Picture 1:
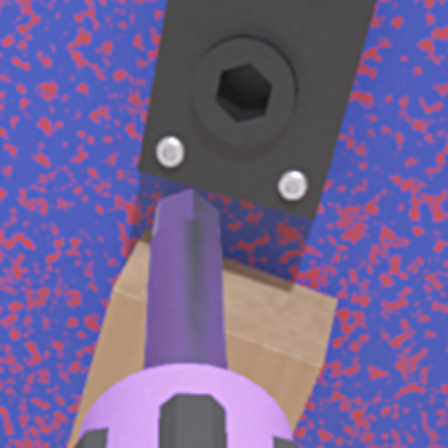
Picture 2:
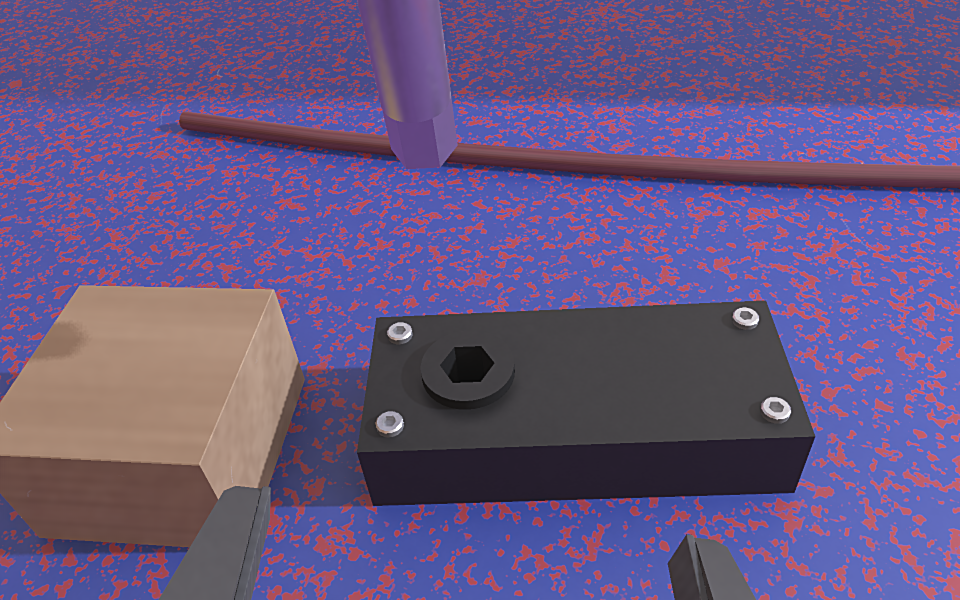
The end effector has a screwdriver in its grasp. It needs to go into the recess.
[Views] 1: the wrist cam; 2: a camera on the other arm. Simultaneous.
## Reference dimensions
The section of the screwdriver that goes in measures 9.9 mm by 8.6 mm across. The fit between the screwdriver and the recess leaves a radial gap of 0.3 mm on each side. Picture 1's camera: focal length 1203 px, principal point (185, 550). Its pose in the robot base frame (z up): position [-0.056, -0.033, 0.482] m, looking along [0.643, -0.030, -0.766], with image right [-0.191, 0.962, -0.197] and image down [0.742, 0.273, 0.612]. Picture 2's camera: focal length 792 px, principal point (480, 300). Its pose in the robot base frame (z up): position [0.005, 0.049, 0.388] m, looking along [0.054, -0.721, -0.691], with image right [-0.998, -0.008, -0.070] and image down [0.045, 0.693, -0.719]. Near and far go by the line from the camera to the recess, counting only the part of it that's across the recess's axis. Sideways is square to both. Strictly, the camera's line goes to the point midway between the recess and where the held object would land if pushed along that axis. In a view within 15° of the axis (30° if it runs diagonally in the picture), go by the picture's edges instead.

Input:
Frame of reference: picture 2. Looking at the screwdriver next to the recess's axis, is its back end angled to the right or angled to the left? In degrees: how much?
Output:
Left, 1 degree
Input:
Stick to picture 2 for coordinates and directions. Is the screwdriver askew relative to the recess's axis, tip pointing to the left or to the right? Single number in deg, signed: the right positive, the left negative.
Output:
1
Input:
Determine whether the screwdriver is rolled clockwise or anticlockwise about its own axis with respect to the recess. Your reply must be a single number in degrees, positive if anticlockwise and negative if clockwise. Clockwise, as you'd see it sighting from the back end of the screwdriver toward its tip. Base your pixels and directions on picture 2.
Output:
0
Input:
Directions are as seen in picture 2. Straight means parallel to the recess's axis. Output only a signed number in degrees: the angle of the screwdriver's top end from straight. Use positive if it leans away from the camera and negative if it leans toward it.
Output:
-12
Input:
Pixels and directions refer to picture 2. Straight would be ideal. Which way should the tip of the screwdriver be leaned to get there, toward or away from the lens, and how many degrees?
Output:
Toward the lens, 12°
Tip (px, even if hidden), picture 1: (185, 219)
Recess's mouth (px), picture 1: (243, 93)
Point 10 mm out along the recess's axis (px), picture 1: (233, 113)
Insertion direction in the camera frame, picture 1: [0.20, -0.61, 0.77]
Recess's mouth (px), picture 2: (467, 364)
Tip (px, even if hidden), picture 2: (424, 150)
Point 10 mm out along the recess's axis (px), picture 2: (462, 327)
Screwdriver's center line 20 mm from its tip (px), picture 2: (404, 37)
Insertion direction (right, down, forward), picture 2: [0.07, 0.72, 0.69]
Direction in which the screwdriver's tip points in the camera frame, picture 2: [0.07, 0.57, 0.82]
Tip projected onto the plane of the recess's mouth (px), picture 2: (454, 364)
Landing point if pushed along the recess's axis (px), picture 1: (240, 107)
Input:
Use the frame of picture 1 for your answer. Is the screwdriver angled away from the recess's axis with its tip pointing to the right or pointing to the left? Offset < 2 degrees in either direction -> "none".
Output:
Left
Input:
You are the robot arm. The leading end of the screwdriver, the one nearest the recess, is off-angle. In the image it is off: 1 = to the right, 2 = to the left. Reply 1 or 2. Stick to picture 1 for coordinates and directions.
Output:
2
